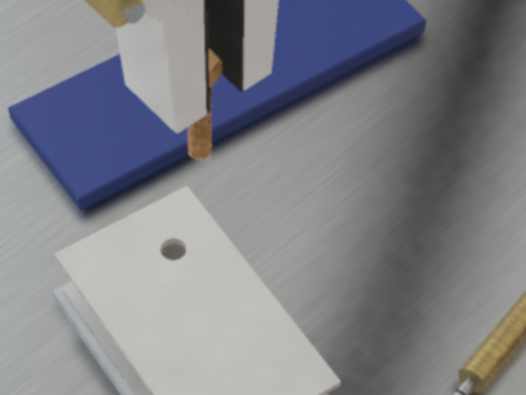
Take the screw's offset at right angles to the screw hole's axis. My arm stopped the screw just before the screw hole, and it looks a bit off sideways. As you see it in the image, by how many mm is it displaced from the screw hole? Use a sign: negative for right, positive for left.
-8 mm
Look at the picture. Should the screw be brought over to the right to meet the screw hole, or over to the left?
left
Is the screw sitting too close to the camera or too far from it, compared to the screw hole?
Too far
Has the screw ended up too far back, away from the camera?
Yes
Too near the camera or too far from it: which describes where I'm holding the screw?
Too far from it.
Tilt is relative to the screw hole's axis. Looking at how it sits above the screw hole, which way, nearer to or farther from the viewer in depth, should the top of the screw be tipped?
Toward the viewer
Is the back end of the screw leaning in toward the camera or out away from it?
away
